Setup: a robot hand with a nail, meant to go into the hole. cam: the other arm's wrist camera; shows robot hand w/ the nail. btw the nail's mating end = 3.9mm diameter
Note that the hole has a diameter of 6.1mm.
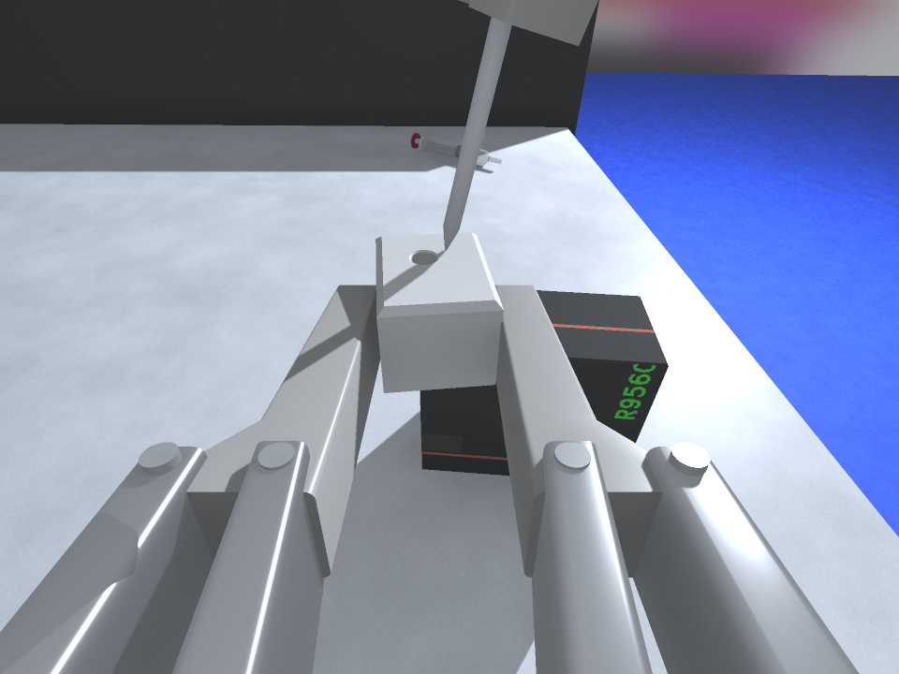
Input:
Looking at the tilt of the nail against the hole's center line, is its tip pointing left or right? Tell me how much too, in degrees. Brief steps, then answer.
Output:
Tip at (446, 249)
30 mm back along its center line: (478, 117)
If it were straight, that would be at (448, 113)
The difference has a component of 29.9 px right
At about 5.08 px/mm, that's 29.9 / 5.08 = 5.9 mm
Its rear end leans asin(5.9 / 30) = 11° that way, so its tip points left
=> 11° left

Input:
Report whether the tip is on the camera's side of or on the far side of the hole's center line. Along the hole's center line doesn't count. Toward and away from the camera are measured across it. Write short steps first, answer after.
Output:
Tip at (446, 249), hole at (423, 257)
Gap along the axis ≈ 0.2 mm
Pushed straight in, it lands at (445, 249)
Its miss has a component of 7.4 px away from the camera
Scale that way ≈ 2.12 px/mm
Offset = 7.4 / 2.12 = 3.5 mm
=> Far side

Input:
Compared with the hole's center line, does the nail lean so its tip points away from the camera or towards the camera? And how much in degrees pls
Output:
1° away

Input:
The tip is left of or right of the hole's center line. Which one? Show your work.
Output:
Tip at (446, 249), hole at (423, 257)
Gap along the axis ≈ 0.2 mm
Pushed straight in, it lands at (445, 249)
Its miss has a component of 22.0 px right
Scale that way ≈ 4.28 px/mm
Offset = 22.0 / 4.28 = 5.1 mm
=> Right
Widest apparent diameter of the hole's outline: 26 px
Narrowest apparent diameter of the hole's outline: 13 px
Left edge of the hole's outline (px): (410, 257)
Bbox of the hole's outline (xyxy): [410, 250, 437, 263]
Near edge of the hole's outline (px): (423, 263)
